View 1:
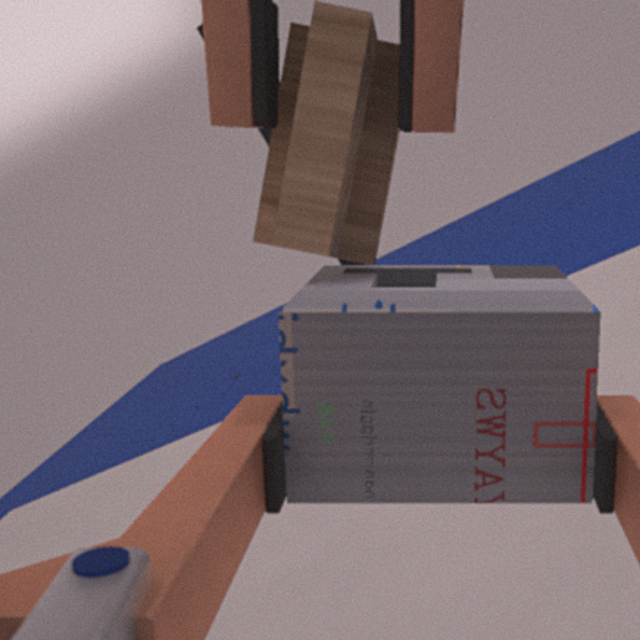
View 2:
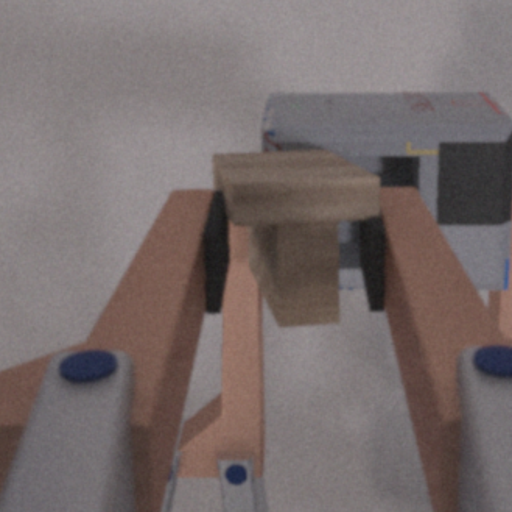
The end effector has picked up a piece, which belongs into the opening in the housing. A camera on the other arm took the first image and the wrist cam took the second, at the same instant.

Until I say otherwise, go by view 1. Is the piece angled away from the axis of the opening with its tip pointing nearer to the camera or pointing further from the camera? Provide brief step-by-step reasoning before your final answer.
If it were straight, the piece would be seen about 83° from end-on
It's seen about 90° from end-on
Its rear end leans 90 - 83 = 7° further from the camera, so its tip points nearer to the camera
Final answer: nearer
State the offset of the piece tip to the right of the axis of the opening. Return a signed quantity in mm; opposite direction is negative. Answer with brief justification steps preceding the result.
Tip at (309, 252), opening at (406, 276)
Gap along the axis ≈ 3.3 mm
Pushed straight in, it lands at (310, 275)
Its miss has a component of 96.0 px to the left
Scale that way ≈ 6.83 px/mm
Offset = 96.0 / 6.83 = 14.1 mm
Final answer: -14.1
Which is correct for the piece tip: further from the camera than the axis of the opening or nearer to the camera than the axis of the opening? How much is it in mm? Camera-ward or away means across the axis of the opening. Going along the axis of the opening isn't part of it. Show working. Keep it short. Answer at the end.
View 1: tip at (309, 252), opening at (406, 276)
View 2: tip at (271, 209), opening at (359, 213)
Let g be the gap along the axis, d the offset away from view 1's camera, and s the offset to the right in view 1
s ≈ -14.1 mm
In view 1 it looks 3.6 mm out along the axis: 0.99 g + 0.15 d + 0.01 s = 3.6
In view 2 it looks -2.7 mm out along the axis: 0.33 g - 0.94 d + 0.05 s = -2.7
Solving: g = 3.3 mm, d = 3.3 mm
Final answer: 3.3 mm further
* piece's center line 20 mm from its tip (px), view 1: (333, 116)
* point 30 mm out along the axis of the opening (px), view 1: (404, 60)
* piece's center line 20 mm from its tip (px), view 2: (291, 233)
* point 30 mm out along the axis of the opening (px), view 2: (369, 287)
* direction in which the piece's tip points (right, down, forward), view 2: [-0.18, -0.10, 0.98]
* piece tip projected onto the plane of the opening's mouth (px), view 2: (272, 202)
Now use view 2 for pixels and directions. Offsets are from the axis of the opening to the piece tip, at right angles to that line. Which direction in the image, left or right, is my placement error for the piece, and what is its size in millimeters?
Left, 14.3 mm
